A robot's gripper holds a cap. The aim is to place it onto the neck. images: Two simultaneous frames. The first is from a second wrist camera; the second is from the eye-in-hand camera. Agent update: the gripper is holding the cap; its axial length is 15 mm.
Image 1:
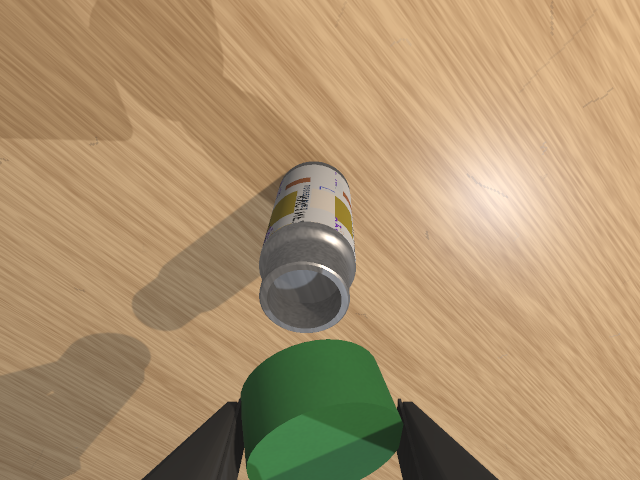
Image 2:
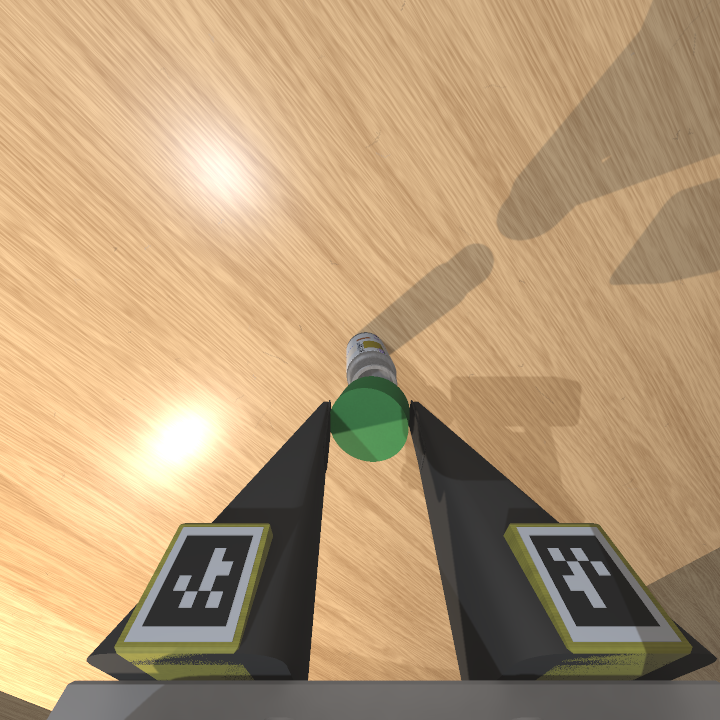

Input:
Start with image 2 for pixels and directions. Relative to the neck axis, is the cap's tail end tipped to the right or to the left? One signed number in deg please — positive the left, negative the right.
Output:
14
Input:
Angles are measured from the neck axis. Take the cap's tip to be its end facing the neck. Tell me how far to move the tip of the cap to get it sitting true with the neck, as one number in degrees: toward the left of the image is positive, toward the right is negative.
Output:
14°
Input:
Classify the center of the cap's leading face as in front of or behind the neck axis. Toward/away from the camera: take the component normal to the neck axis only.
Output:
in front
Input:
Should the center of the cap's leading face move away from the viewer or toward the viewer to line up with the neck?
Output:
away
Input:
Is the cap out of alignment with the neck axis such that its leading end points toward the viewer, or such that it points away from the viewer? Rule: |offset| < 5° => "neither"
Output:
away
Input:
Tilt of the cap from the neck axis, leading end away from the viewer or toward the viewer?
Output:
away
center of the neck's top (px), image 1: (304, 300)
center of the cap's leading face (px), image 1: (311, 387)
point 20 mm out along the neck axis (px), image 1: (299, 354)
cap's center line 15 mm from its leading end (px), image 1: (328, 453)
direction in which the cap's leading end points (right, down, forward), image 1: [-0.23, -0.55, 0.80]
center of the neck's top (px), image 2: (374, 386)
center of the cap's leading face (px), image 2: (373, 409)
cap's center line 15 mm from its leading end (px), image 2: (367, 426)
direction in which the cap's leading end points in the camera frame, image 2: [0.23, -0.23, 0.94]
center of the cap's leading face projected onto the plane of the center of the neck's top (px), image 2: (368, 384)
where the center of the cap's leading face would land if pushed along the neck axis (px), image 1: (316, 305)
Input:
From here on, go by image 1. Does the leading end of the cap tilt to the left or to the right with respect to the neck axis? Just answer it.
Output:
left
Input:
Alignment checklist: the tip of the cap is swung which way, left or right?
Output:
left
